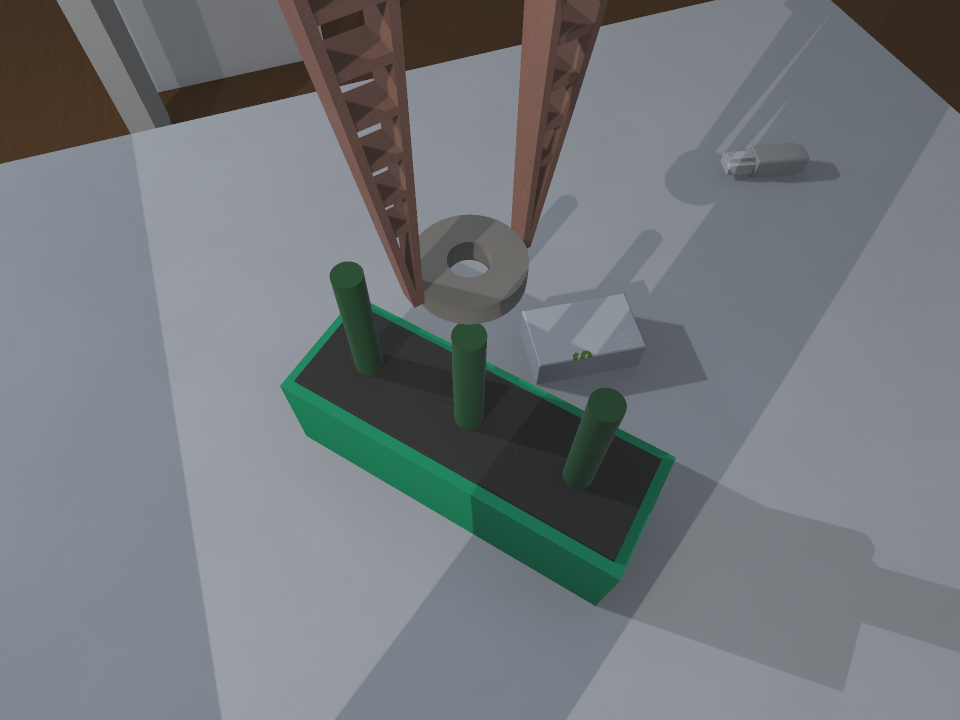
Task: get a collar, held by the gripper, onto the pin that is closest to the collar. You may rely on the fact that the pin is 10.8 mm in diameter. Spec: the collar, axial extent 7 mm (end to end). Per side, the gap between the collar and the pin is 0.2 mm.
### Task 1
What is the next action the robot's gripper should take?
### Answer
It's lined up and straight, so guide it straight on.
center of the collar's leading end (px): (469, 277)
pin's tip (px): (469, 335)
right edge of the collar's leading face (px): (526, 277)
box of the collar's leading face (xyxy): [411, 233, 526, 324]
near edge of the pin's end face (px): (469, 351)
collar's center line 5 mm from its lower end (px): (469, 264)
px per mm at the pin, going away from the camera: 2.8
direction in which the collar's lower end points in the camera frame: [0.00, 0.51, 0.86]
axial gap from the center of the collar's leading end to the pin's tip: 28 mm
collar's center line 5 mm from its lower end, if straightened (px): (469, 264)
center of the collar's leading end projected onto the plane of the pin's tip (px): (468, 335)
